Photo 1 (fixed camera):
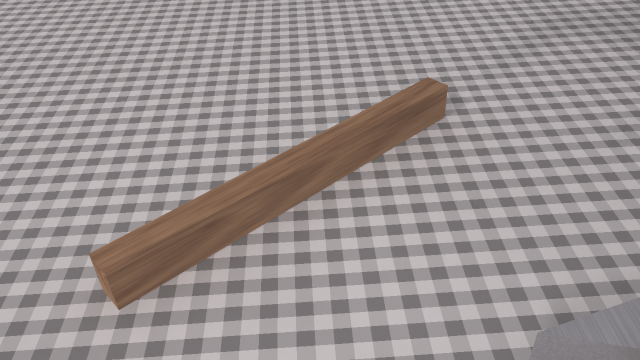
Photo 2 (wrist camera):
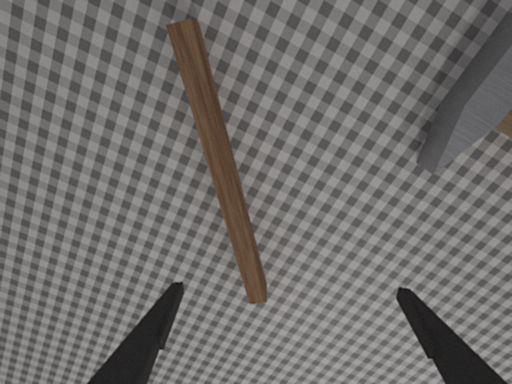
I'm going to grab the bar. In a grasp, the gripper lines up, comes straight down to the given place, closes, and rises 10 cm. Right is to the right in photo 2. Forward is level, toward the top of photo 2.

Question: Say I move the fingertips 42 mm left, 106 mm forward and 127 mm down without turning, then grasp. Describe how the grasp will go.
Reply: It's held firmly, and lifts cleanly.
